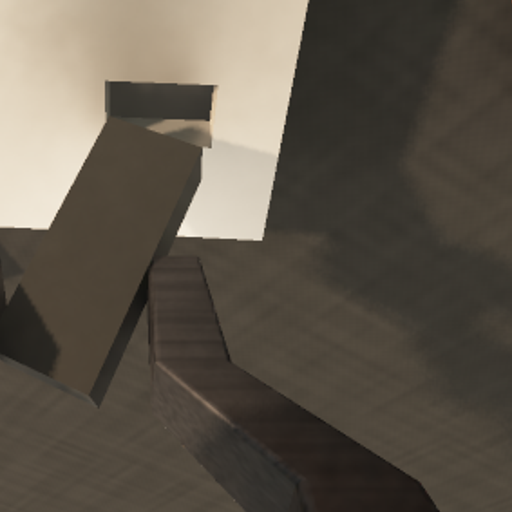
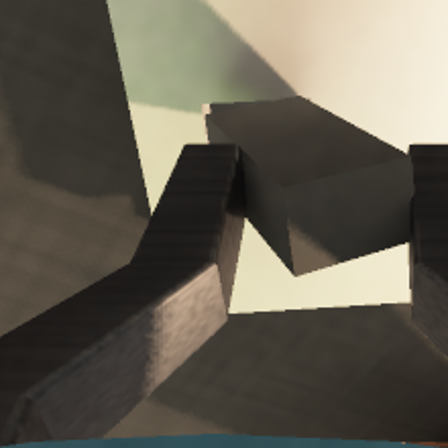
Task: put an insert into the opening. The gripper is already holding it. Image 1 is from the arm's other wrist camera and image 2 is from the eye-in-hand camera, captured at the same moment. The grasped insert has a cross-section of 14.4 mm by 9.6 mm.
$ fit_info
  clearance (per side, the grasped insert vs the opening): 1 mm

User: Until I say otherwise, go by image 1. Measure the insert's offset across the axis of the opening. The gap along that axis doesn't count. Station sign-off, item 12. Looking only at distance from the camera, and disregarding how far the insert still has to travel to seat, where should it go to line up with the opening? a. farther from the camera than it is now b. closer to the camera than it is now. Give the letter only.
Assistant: b
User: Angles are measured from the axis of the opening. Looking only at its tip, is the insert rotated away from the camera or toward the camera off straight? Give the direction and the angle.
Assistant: Toward the camera, 23°
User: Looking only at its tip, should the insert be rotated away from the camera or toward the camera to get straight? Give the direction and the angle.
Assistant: Away from the camera, 23°
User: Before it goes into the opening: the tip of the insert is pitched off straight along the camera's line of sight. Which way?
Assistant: Toward the lens
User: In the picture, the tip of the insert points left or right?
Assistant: right
